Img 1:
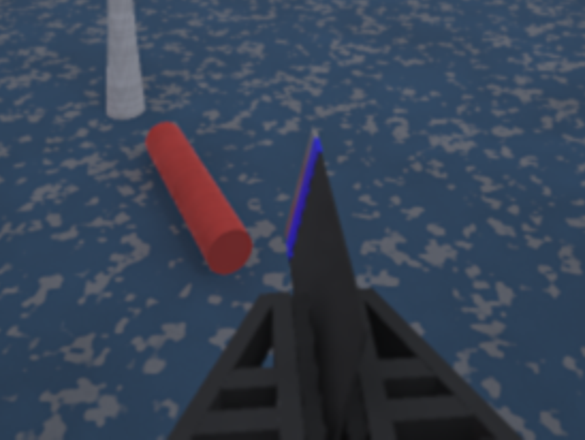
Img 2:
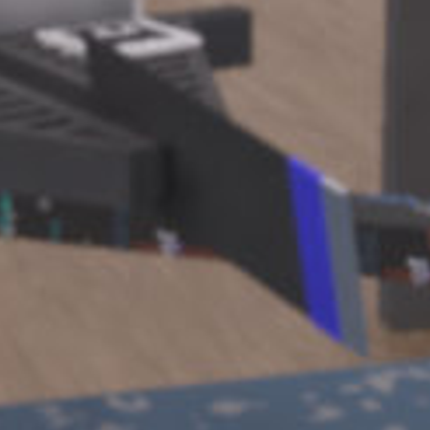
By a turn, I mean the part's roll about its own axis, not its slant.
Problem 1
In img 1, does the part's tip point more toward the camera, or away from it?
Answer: Away
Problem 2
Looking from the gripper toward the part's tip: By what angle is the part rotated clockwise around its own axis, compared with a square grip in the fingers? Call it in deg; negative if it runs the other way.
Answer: 15
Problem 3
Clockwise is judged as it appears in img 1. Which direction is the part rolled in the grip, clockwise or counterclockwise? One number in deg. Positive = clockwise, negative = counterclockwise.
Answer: 15
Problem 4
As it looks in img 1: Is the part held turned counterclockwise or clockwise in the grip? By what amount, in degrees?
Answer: 15 degrees clockwise
